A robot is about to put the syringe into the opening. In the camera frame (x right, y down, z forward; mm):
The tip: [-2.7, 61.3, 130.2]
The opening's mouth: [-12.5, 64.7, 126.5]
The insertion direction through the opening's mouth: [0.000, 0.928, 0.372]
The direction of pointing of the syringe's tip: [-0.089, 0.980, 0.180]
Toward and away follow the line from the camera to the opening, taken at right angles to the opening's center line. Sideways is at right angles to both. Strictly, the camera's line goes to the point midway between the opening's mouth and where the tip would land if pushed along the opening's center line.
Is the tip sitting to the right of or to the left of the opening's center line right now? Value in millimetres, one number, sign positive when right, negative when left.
10.2
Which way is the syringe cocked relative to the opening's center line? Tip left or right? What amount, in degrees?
Left, 6 degrees
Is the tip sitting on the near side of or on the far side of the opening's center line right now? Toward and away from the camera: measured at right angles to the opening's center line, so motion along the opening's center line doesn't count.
Far side
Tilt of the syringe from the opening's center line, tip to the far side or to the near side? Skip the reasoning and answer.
Near side
